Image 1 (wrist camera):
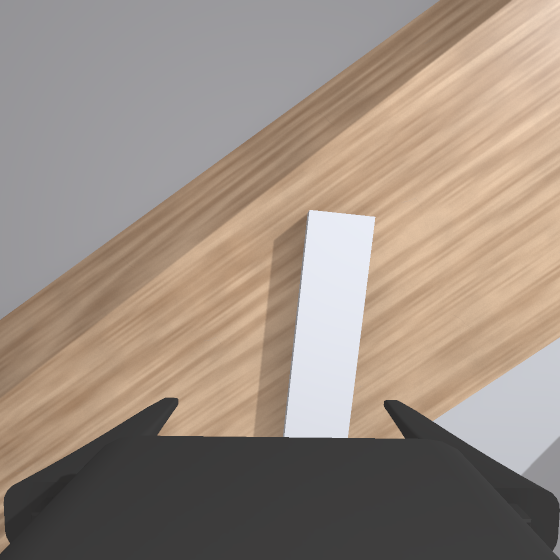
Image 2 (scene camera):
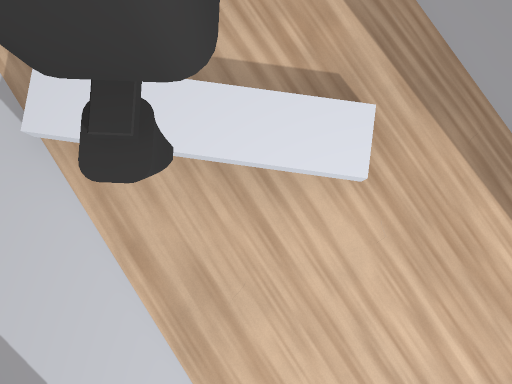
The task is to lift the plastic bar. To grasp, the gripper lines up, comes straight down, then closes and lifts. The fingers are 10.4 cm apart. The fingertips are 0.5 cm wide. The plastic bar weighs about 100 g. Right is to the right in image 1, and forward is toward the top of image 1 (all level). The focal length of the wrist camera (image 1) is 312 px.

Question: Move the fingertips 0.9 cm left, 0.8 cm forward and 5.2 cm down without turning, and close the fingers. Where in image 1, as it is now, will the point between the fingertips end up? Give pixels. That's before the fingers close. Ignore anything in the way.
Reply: [267, 355]

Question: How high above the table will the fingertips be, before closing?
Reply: 0.5 cm

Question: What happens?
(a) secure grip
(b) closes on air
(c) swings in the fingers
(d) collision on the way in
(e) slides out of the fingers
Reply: d
